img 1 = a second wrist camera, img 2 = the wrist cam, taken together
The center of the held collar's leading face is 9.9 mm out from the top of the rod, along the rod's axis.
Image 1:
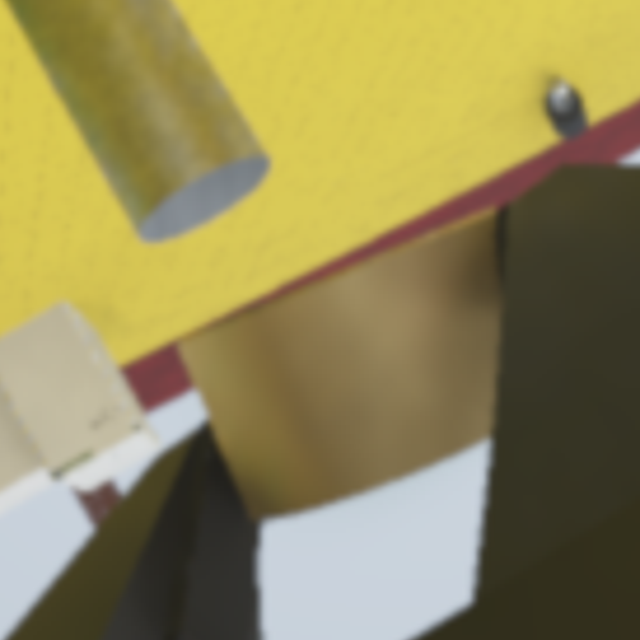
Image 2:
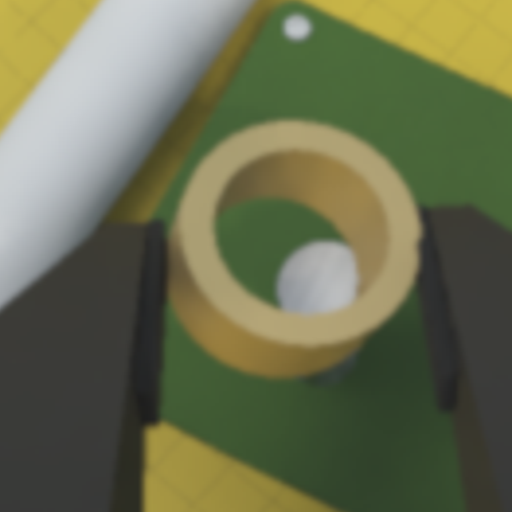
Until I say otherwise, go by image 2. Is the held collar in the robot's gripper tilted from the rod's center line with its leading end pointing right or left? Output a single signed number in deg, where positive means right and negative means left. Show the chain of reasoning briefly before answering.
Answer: Leading end at x=276, y=271
10 mm back along its center line: x=296, y=240
If it were straight, that would be at x=274, y=252
The difference has a component of 21.6 px right
At about 10.16 px/mm, that's 21.6 / 10.16 = 2.1 mm
Its back end leans asin(2.1 / 10) = 12° that way, so its leading end points left
=> -12

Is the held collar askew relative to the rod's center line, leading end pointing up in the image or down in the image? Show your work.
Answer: Leading end at x=276, y=271
10 mm back along its center line: x=296, y=240
If it were straight, that would be at x=274, y=252
The difference has a component of 12.1 px up in the image
At about 9.62 px/mm, that's 12.1 / 9.62 = 1.3 mm
Its back end leans asin(1.3 / 10) = 7° that way, so its leading end points down in the image
=> down
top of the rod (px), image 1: x=205, y=200
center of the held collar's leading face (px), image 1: x=337, y=274
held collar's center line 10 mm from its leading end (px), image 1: x=393, y=408
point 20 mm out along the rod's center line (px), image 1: x=353, y=440
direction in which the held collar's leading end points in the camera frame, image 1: [-0.39, -0.91, 0.12]
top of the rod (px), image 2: x=326, y=288
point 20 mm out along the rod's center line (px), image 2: x=329, y=251
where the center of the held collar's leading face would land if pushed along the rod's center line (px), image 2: x=278, y=288
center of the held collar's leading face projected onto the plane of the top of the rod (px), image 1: x=263, y=156
